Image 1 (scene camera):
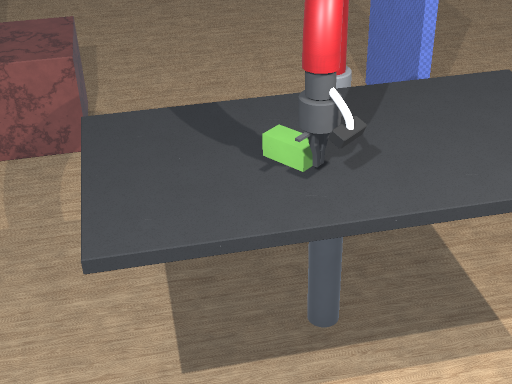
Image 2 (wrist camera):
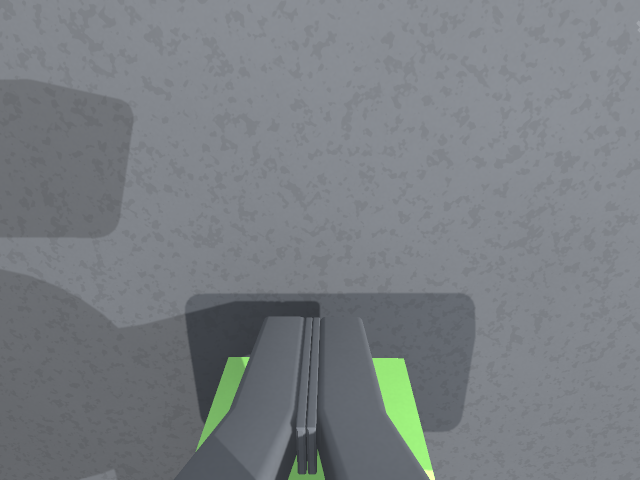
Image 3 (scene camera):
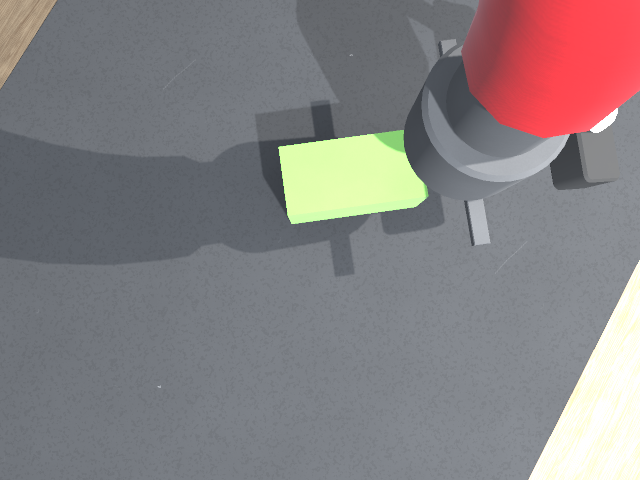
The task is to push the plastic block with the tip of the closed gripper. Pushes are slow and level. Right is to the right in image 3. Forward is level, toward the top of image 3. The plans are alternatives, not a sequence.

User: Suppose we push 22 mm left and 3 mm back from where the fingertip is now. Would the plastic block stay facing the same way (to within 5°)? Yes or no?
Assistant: Yes

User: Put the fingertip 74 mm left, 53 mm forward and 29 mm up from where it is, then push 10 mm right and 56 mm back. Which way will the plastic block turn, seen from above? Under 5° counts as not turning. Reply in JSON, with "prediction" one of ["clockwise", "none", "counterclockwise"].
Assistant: {"prediction": "none"}

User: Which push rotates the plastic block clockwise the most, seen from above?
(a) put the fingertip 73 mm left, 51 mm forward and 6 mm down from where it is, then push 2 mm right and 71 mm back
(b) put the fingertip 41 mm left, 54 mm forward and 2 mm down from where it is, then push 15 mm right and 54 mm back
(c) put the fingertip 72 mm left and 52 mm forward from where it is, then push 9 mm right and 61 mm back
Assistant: (b)

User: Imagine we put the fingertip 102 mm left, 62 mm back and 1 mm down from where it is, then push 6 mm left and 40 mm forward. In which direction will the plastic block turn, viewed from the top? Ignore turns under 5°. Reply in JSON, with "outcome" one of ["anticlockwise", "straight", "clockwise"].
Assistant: {"outcome": "clockwise"}

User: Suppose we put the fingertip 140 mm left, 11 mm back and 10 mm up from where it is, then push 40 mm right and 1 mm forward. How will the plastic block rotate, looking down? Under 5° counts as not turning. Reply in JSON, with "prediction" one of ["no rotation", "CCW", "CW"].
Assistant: {"prediction": "no rotation"}

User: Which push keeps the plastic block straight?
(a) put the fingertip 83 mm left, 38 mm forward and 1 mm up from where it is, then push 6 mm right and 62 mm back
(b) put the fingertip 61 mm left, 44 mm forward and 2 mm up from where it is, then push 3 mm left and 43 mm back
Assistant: (b)

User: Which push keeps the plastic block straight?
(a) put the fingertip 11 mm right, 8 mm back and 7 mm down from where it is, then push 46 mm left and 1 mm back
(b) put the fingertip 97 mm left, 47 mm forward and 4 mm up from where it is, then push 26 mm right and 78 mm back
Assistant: (a)

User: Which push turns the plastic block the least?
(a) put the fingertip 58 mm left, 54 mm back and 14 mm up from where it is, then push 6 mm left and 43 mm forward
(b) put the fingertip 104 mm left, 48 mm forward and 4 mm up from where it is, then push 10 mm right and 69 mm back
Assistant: (a)
